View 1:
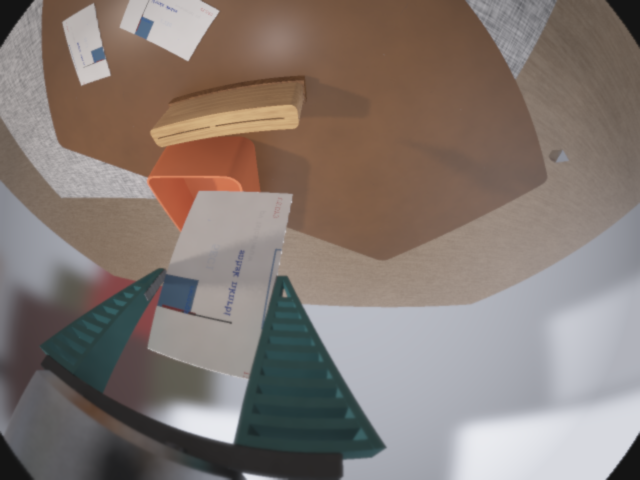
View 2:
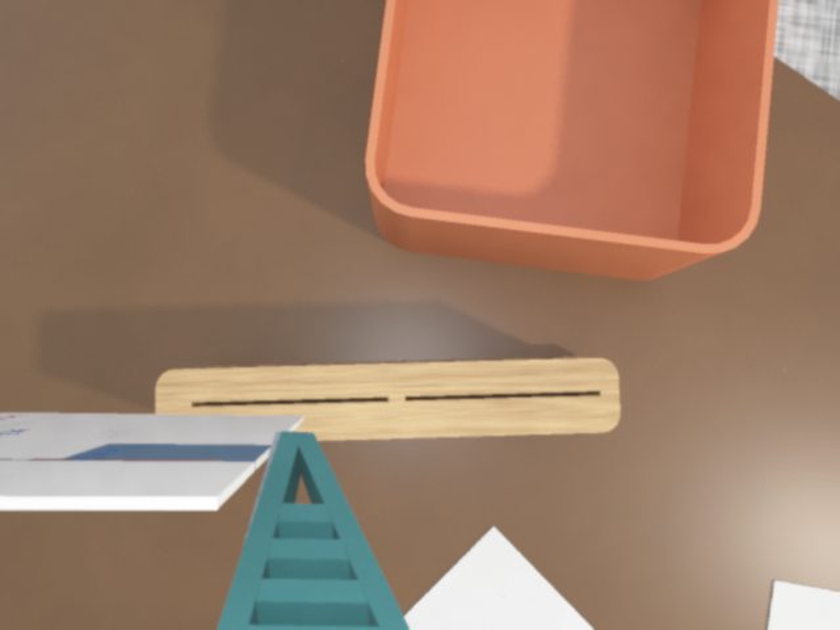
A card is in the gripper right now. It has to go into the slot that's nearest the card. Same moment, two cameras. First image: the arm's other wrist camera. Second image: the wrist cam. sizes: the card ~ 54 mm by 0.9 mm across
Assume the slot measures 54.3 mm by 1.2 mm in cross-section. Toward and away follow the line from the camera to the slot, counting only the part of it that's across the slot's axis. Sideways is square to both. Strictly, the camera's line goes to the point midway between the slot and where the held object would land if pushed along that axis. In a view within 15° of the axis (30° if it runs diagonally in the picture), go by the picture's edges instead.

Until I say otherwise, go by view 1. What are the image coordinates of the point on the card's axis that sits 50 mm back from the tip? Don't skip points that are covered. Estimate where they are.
(214, 283)

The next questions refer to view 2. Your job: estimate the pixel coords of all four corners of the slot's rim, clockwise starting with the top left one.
(195, 402), (383, 397), (383, 401), (195, 406)

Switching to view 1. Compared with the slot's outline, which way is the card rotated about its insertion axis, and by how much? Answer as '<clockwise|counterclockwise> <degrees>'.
clockwise 2

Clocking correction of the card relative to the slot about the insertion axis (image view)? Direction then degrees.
CCW 2 deg

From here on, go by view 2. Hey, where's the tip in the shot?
(156, 416)

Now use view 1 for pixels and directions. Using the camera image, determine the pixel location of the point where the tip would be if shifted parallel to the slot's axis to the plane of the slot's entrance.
(266, 119)

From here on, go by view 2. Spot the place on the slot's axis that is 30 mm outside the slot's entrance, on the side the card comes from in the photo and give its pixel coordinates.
(269, 406)

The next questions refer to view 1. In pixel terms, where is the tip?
(242, 191)

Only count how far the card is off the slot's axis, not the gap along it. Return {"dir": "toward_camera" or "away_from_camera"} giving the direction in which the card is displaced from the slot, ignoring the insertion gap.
{"dir": "toward_camera"}

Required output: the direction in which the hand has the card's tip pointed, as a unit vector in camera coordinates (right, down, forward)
[0.09, -0.87, 0.48]

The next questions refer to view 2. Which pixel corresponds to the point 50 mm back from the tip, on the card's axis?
(42, 446)

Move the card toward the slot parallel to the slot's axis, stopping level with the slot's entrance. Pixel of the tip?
(239, 402)

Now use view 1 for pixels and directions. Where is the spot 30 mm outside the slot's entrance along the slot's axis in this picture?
(236, 146)

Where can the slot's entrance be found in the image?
(248, 121)

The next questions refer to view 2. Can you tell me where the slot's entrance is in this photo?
(289, 401)

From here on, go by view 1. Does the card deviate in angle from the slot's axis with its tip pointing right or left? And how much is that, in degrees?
right, 3 degrees

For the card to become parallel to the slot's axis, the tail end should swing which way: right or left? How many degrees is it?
right, 3 degrees

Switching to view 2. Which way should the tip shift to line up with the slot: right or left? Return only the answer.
right

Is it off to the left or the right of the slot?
left
